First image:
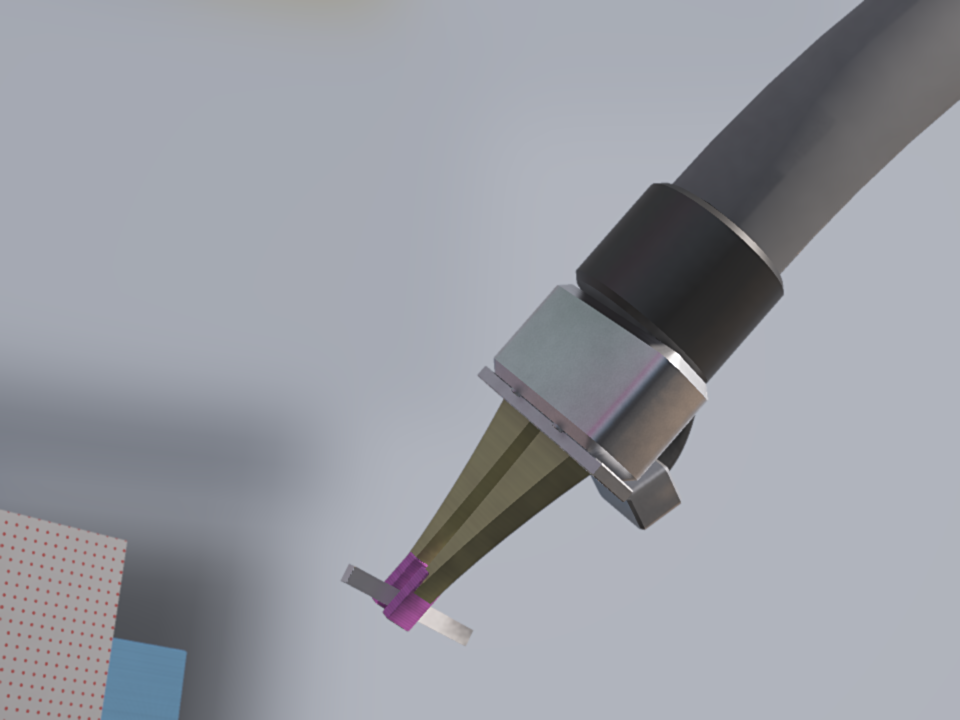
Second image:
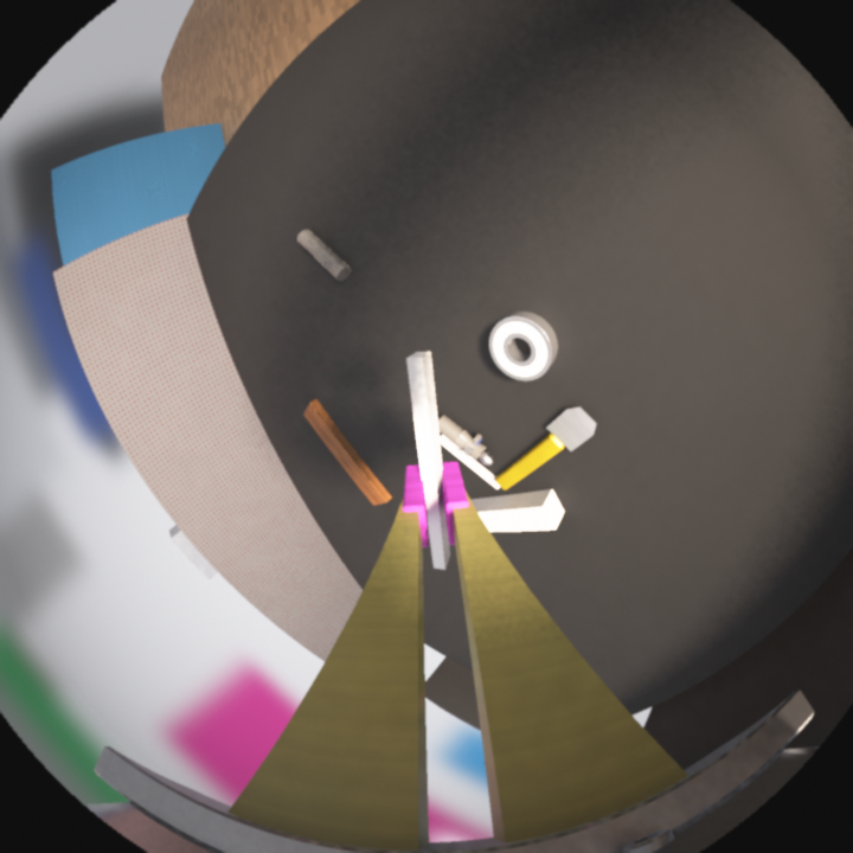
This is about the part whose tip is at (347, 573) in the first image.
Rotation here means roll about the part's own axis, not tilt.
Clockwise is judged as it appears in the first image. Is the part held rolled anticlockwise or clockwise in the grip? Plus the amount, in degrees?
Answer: 18 deg anticlockwise

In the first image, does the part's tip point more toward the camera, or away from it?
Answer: toward

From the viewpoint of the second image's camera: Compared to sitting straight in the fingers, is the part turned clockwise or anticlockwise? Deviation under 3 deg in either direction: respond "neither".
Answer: clockwise
